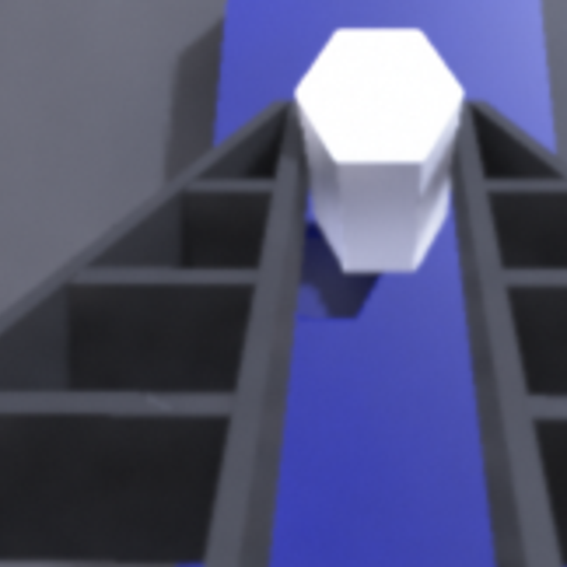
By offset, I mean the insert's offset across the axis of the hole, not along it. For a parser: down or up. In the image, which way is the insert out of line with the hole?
down
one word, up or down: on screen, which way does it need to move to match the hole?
up
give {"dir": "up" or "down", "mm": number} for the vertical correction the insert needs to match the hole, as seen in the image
{"dir": "up", "mm": 1.8}
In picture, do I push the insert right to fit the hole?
No
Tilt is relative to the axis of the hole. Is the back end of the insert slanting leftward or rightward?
It slants leftward.
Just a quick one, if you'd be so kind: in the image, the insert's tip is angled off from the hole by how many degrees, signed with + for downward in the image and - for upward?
+3.9°
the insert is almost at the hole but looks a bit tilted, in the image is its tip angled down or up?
its tip is angled down.
